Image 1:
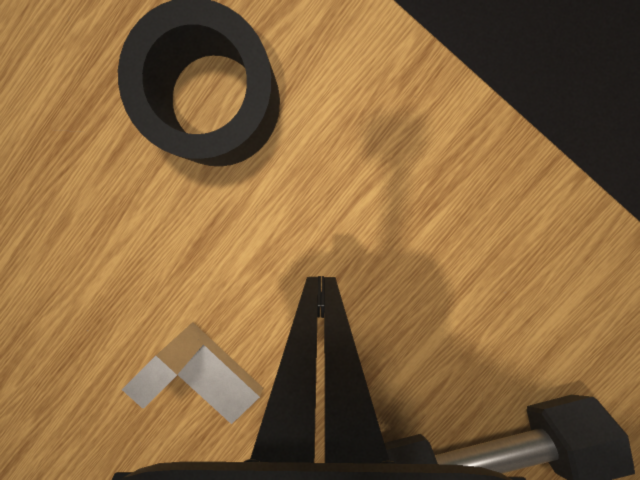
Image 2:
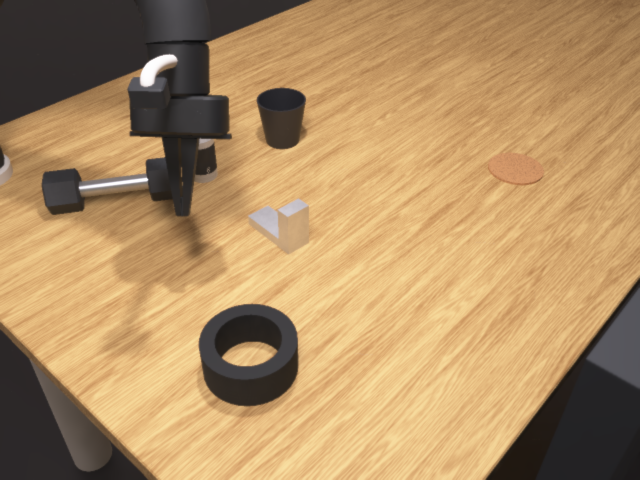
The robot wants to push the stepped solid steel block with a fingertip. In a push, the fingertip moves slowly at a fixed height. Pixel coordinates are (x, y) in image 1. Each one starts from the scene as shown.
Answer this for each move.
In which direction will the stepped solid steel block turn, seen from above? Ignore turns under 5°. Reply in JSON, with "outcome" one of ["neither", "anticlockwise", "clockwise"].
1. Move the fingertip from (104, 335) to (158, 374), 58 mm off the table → {"outcome": "neither"}
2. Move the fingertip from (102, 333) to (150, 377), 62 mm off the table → {"outcome": "neither"}
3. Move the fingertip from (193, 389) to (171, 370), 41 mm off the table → {"outcome": "neither"}
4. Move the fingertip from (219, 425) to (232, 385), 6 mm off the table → {"outcome": "anticlockwise"}
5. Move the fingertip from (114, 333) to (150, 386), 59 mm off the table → {"outcome": "anticlockwise"}
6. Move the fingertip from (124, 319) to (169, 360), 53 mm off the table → {"outcome": "clockwise"}
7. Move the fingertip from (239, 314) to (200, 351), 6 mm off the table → {"outcome": "anticlockwise"}
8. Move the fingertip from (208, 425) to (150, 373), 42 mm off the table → {"outcome": "clockwise"}
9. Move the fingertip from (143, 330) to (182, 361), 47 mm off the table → {"outcome": "clockwise"}
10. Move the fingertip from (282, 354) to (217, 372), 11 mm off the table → {"outcome": "clockwise"}
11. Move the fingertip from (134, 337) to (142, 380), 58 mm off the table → {"outcome": "anticlockwise"}
